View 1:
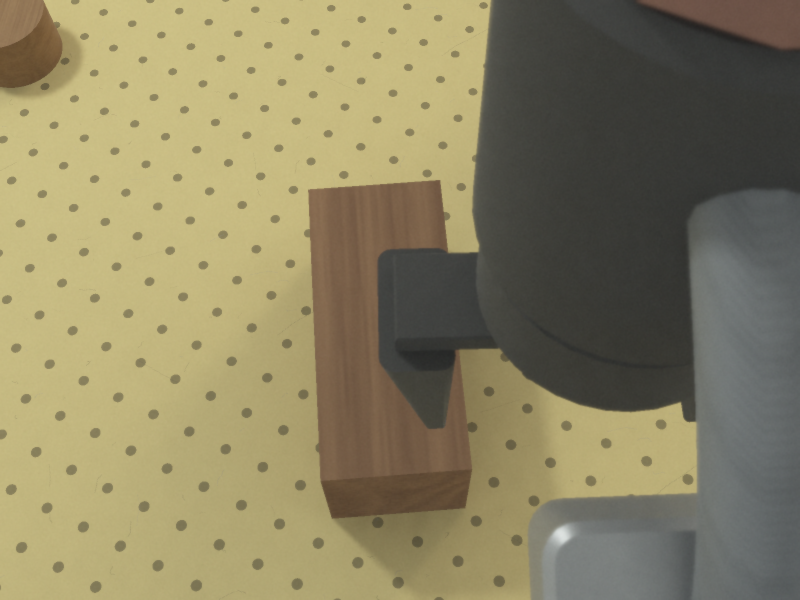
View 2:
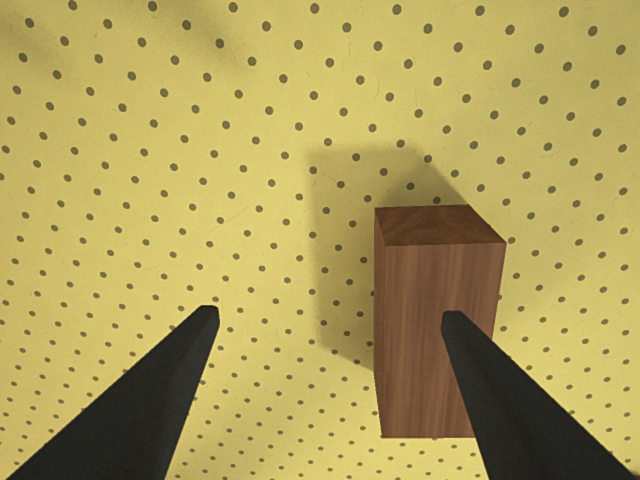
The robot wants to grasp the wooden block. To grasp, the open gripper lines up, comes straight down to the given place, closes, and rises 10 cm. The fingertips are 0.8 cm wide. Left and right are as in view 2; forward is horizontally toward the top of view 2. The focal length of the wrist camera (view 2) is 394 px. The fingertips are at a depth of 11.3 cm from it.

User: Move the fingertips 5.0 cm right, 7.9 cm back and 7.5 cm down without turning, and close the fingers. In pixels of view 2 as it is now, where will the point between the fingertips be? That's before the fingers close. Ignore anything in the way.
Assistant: (422, 362)

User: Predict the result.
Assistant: It's held firmly, and lifts cleanly.
